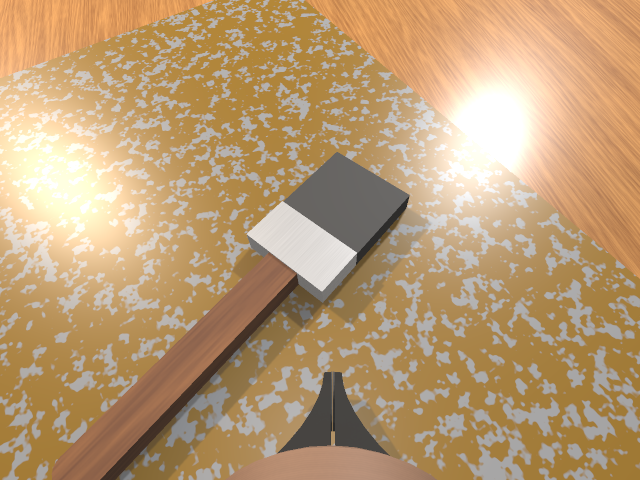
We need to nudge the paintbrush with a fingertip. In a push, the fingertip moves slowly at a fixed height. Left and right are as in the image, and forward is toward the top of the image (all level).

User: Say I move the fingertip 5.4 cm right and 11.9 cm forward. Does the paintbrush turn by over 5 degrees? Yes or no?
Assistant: No

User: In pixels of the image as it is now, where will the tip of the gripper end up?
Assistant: (426, 156)

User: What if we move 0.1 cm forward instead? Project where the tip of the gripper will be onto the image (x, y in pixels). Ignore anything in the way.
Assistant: (332, 374)

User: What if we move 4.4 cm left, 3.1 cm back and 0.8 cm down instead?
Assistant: (221, 461)

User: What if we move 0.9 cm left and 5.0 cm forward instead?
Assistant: (311, 267)

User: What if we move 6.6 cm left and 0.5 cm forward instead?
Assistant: (176, 364)
